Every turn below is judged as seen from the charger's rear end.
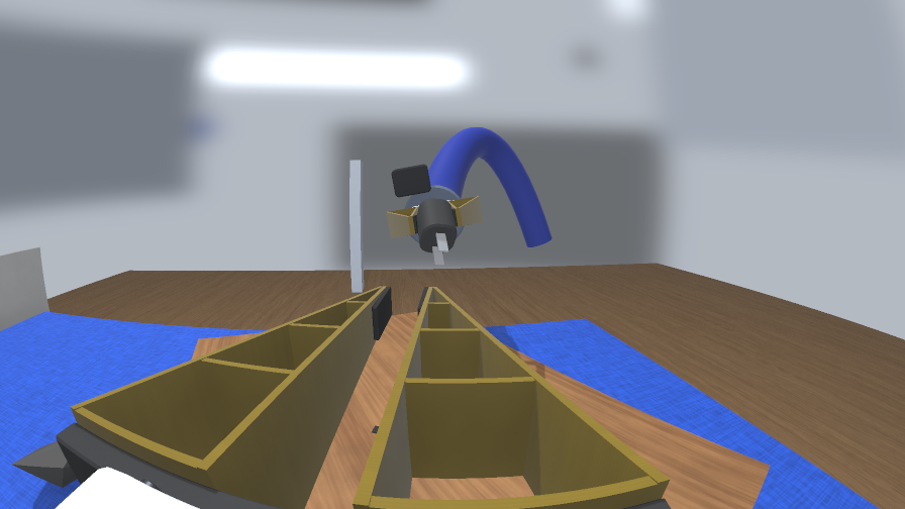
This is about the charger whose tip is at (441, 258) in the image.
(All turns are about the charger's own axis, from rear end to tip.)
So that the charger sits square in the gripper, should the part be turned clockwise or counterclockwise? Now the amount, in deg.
19° clockwise
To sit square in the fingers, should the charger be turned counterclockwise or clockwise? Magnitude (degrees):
19° clockwise
